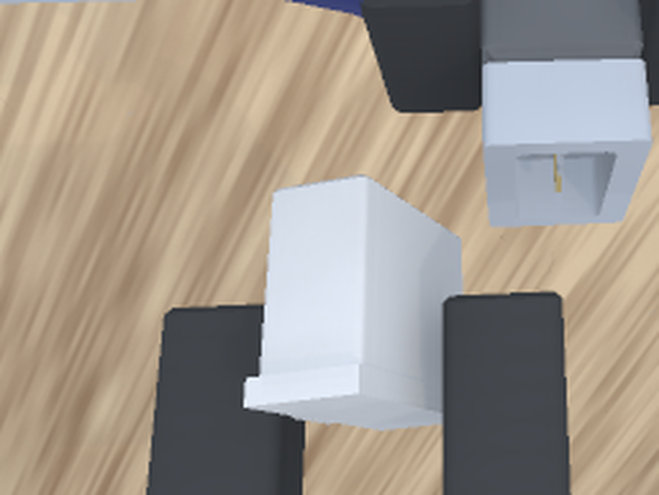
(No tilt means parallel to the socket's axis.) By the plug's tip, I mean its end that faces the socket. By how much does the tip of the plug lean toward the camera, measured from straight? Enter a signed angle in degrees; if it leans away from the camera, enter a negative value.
-2°
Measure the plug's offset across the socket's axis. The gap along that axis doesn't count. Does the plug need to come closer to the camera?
No.
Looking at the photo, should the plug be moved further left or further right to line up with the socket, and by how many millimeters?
Further right, 17.2 mm
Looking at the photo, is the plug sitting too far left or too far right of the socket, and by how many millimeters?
Too far left, 17.2 mm
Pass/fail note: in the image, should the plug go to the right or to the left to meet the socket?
To the right
